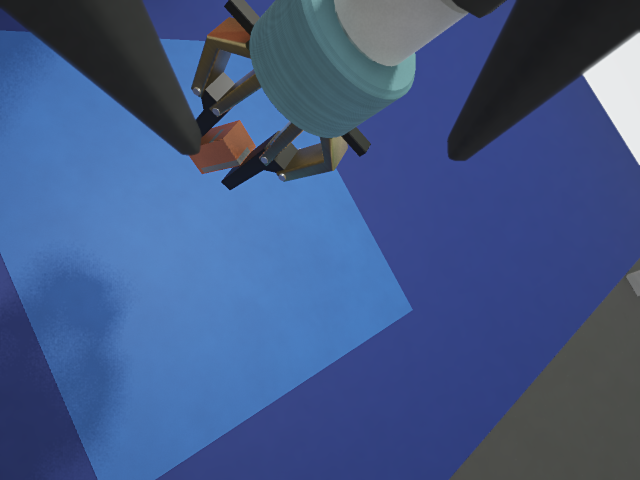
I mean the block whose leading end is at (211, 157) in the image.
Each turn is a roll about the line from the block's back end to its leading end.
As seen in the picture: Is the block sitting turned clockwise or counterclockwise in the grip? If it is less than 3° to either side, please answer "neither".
Clockwise
